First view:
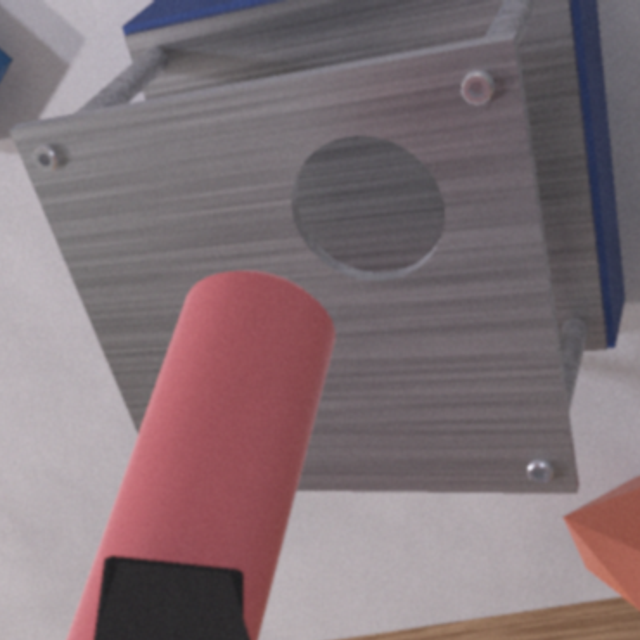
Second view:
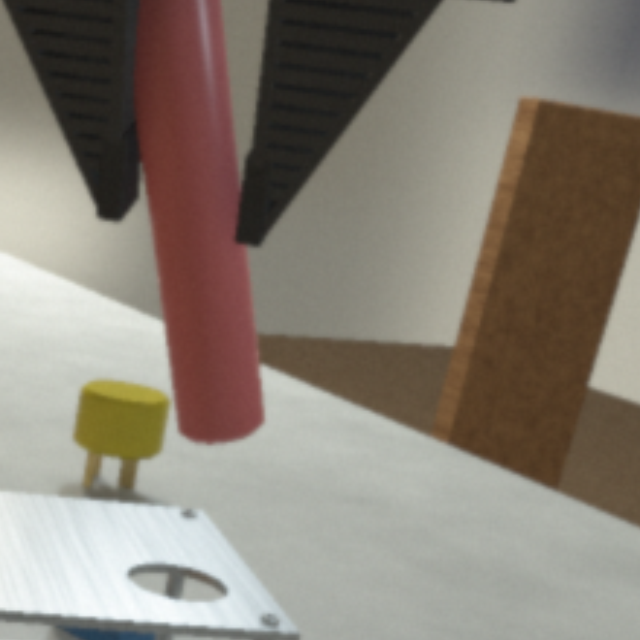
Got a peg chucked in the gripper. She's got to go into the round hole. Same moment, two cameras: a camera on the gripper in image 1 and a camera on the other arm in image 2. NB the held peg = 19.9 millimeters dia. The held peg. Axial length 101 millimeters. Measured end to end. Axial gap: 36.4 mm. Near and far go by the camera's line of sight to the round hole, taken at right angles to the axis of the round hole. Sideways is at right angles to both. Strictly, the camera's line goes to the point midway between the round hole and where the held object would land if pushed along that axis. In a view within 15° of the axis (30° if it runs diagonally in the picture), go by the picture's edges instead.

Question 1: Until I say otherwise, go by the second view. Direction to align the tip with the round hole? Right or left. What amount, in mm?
3.4 mm left
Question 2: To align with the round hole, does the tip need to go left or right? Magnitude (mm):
3.4 mm left
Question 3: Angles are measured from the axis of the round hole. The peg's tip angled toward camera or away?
away
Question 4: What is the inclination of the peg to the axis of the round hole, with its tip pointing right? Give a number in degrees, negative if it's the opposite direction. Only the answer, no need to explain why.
17
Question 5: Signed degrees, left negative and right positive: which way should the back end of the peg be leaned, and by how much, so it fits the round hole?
+17°
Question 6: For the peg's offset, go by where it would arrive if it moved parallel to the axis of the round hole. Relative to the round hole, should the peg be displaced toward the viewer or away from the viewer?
Toward the viewer
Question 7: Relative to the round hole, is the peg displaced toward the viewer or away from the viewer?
Away from the viewer
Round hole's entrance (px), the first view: x=366, y=211
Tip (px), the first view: x=263, y=312
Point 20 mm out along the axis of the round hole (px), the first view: x=328, y=276
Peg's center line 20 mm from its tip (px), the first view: x=224, y=439
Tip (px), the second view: x=222, y=432
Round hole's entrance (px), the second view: x=177, y=582
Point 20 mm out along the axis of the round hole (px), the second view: x=193, y=502
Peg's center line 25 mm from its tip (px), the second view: x=209, y=325
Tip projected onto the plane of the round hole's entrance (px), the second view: x=192, y=579
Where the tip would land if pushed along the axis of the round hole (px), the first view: x=342, y=186
